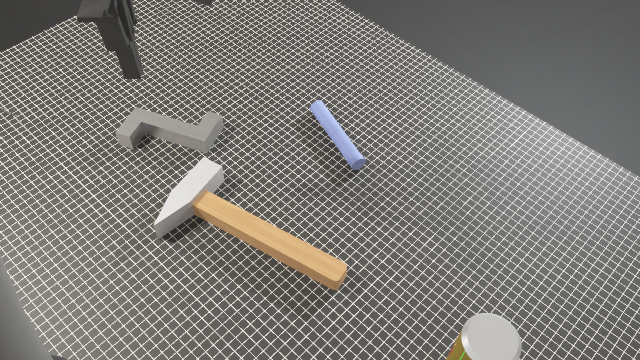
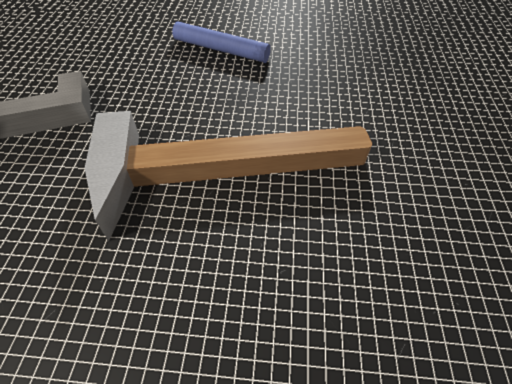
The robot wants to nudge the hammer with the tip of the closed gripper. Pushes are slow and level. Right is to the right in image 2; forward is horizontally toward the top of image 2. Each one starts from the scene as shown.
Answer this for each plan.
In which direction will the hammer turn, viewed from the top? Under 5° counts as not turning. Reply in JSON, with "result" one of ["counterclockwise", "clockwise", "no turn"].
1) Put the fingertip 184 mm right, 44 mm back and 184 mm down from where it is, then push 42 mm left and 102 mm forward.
{"result": "counterclockwise"}
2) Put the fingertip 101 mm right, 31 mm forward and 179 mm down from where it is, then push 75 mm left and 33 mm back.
{"result": "counterclockwise"}
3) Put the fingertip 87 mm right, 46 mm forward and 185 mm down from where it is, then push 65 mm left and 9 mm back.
{"result": "counterclockwise"}
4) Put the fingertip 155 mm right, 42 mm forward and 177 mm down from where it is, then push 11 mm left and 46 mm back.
{"result": "clockwise"}
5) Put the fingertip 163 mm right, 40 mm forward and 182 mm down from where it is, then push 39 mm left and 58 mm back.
{"result": "clockwise"}
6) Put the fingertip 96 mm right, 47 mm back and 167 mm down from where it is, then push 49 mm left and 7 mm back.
{"result": "clockwise"}
